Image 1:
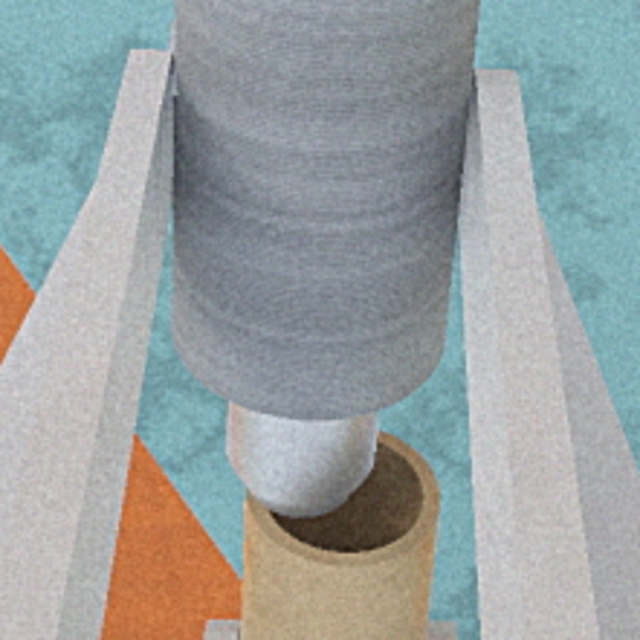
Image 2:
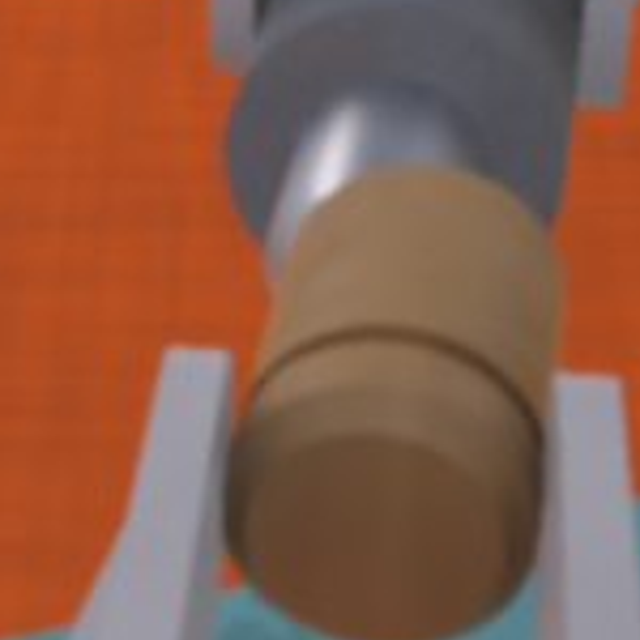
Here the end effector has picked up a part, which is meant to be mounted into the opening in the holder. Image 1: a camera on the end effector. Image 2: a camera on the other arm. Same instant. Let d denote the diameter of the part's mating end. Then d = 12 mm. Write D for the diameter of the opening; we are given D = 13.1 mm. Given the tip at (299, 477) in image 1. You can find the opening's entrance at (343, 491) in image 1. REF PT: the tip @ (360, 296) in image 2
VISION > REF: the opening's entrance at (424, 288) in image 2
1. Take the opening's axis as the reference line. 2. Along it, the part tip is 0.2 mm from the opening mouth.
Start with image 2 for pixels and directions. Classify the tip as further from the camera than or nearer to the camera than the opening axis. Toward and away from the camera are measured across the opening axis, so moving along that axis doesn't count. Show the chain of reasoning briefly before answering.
Image 2: tip at (360, 296), opening at (424, 288)
Image 1: tip at (299, 477), opening at (343, 491)
Let g be the gap along the axis, d the offset away from image 2's camera, and s the offset to the right in image 2
s ≈ -3.4 mm
In image 2 it looks -1.2 mm out along the axis: 0.52 g - 0.86 d - 0.02 s = -1.2
In image 1 it looks 0.8 mm out along the axis: 0.71 g + 0.69 d + 0.12 s = 0.8
Solving: g = 0.2 mm, d = 1.6 mm
=> further
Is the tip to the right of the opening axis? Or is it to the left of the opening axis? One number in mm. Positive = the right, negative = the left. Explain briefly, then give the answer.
Tip at (360, 296), opening at (424, 288)
Gap along the axis ≈ 0.2 mm
Pushed straight in, it lands at (360, 297)
Its miss has a component of 61.0 px to the left
Scale that way ≈ 17.83 px/mm
Offset = 61.0 / 17.83 = 3.4 mm
=> -3.4
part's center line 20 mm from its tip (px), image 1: (310, 282)
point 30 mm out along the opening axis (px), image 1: (364, 188)
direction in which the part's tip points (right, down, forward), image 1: [-0.04, 0.88, 0.47]
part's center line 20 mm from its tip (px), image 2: (400, 134)
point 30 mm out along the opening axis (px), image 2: (471, 56)
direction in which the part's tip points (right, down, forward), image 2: [-0.15, 0.48, -0.86]
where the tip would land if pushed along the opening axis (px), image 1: (299, 478)
